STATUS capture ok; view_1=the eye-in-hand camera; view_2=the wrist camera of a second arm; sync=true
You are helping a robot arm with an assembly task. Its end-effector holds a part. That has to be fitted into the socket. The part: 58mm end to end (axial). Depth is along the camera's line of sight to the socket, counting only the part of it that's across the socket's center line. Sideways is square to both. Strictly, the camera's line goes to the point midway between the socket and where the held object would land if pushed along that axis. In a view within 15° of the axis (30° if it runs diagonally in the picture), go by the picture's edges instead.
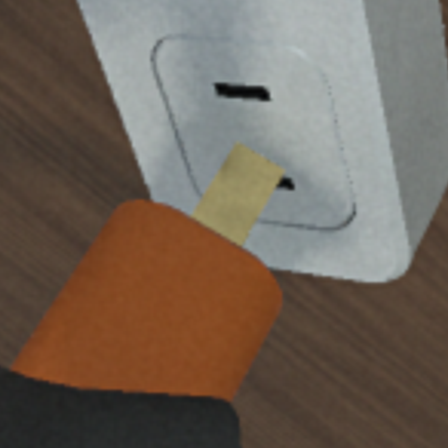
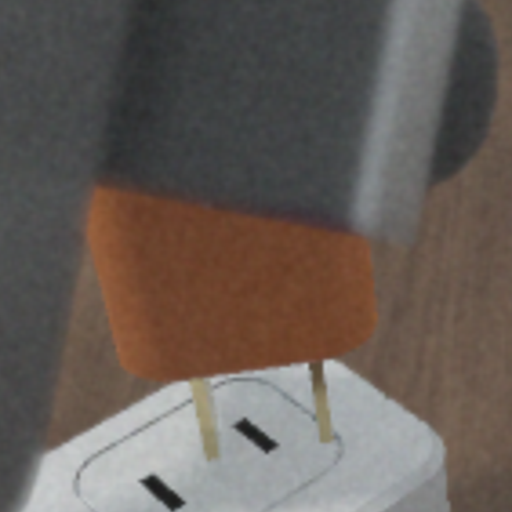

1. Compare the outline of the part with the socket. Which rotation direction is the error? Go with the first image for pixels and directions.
Clockwise
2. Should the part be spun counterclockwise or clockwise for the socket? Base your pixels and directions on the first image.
Counterclockwise
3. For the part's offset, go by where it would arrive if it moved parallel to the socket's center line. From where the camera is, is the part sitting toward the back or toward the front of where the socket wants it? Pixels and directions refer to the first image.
back
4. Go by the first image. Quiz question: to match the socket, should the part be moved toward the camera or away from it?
Toward it
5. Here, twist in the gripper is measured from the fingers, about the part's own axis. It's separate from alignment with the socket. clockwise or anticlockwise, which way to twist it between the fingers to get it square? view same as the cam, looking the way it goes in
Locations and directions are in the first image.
clockwise
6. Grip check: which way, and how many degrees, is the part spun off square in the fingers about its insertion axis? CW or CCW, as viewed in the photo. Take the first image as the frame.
CCW 29.9°
